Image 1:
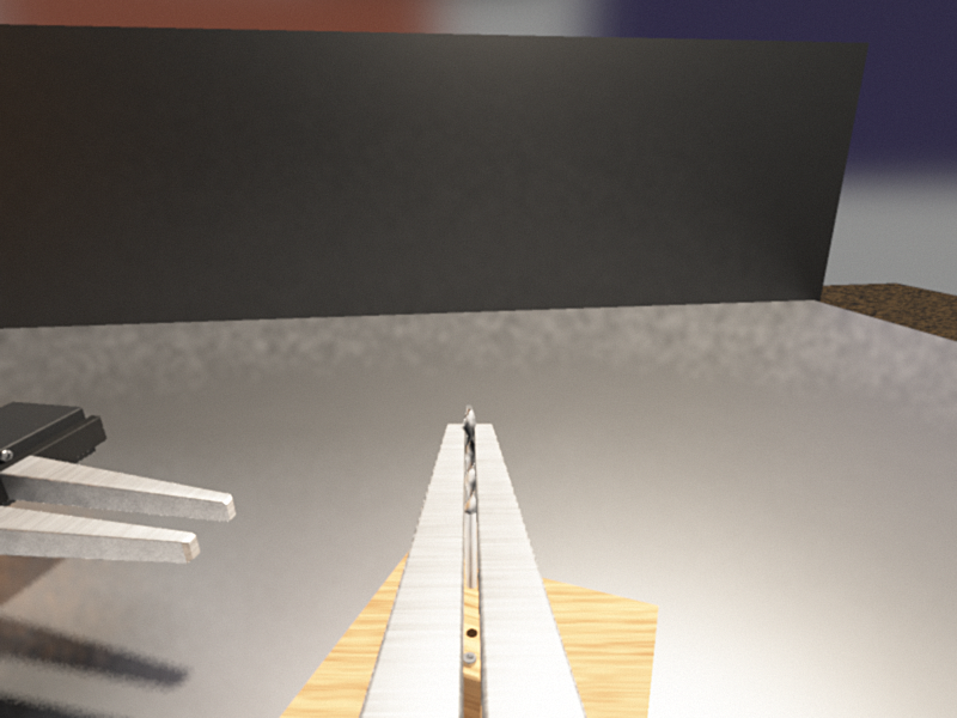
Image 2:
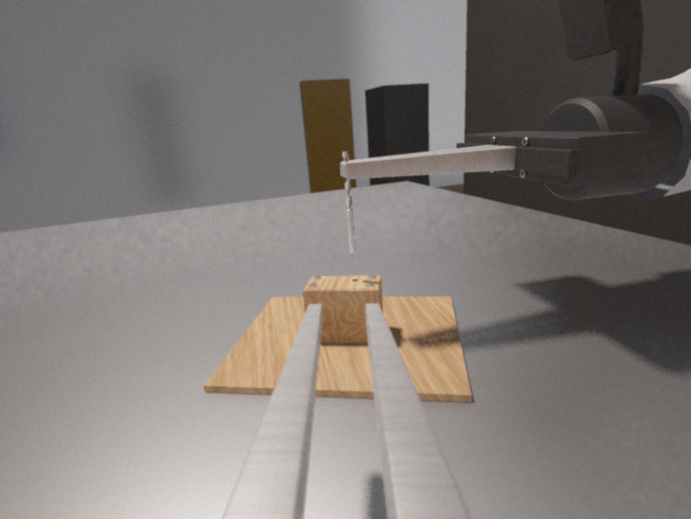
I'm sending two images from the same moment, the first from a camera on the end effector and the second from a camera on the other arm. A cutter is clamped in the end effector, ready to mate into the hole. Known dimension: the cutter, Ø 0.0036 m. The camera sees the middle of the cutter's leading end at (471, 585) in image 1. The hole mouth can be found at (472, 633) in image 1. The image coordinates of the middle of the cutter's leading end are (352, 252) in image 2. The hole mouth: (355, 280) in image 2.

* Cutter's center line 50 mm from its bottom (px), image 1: (469, 442)
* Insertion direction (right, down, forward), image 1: [0.01, 0.95, 0.31]
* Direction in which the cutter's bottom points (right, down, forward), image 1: [0.01, 0.95, 0.31]
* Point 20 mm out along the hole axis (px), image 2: (353, 250)
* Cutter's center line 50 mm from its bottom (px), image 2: (347, 171)
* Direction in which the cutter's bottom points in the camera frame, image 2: [0.07, 0.95, 0.32]
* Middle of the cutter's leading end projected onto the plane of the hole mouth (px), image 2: (354, 280)
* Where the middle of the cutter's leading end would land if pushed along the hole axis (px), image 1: (471, 632)
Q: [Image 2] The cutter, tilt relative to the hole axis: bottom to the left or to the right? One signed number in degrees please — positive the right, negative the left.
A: 0.1
